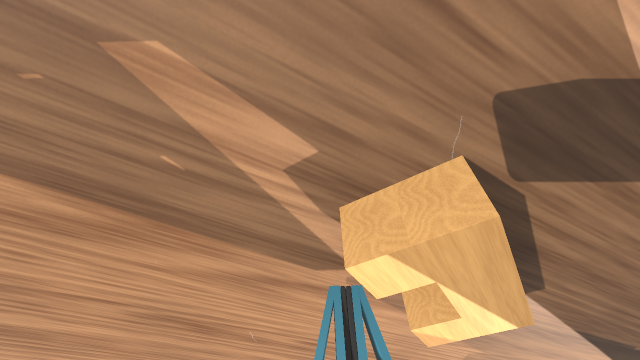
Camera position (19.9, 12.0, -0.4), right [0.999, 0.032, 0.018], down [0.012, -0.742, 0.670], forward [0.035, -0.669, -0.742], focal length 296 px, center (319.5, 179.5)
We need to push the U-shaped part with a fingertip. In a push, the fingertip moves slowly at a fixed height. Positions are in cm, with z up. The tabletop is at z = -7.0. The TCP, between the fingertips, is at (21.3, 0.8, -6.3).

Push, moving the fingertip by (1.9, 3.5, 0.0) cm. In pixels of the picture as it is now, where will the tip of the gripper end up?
(411, 236)

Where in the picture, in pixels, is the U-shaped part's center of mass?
(449, 266)

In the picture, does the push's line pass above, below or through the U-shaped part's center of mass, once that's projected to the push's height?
Above it

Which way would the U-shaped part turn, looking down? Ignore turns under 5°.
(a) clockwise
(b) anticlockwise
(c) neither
a

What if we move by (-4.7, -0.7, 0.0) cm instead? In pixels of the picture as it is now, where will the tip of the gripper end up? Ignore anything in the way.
(229, 297)

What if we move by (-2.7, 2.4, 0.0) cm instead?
(272, 253)

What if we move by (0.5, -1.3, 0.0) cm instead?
(354, 304)
